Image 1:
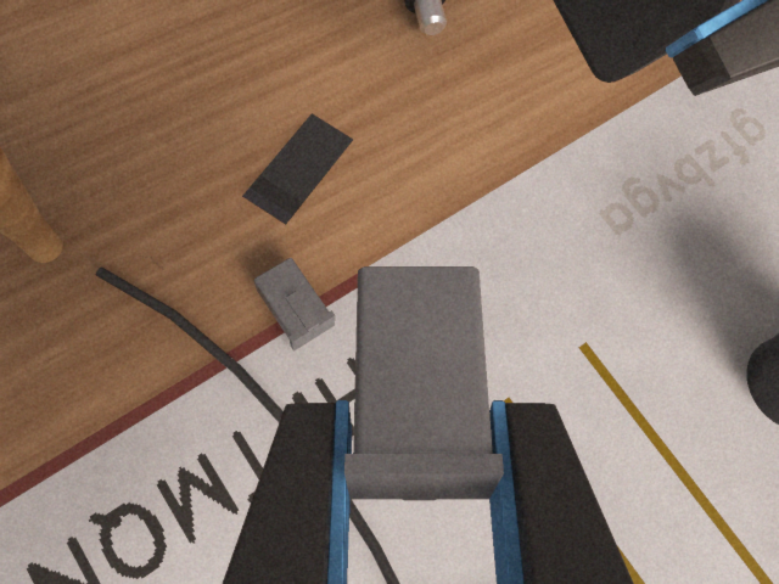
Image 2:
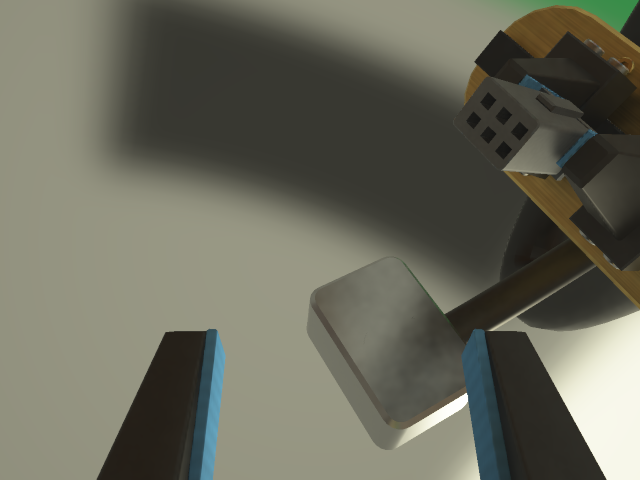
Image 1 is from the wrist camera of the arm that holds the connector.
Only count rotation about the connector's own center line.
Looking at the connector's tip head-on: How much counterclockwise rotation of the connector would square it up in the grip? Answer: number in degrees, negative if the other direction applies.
0
